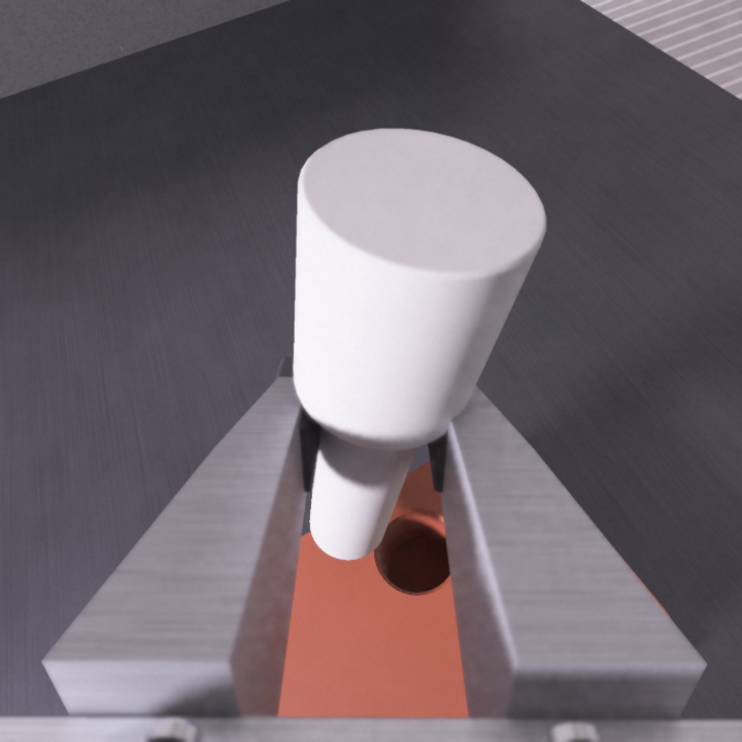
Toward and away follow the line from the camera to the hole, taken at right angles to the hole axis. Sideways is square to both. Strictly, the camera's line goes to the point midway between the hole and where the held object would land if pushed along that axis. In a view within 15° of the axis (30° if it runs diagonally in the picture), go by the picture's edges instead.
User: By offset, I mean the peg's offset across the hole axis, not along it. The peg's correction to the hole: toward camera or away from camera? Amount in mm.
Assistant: Toward camera, 12.0 mm.
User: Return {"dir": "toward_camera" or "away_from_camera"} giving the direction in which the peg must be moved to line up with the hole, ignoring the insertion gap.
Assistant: {"dir": "toward_camera"}
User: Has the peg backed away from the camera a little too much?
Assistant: Yes
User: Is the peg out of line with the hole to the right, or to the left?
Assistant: left
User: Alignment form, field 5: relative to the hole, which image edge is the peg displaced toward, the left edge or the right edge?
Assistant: Left edge
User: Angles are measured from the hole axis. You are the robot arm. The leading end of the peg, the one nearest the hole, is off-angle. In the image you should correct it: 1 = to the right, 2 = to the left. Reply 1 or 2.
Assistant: 1
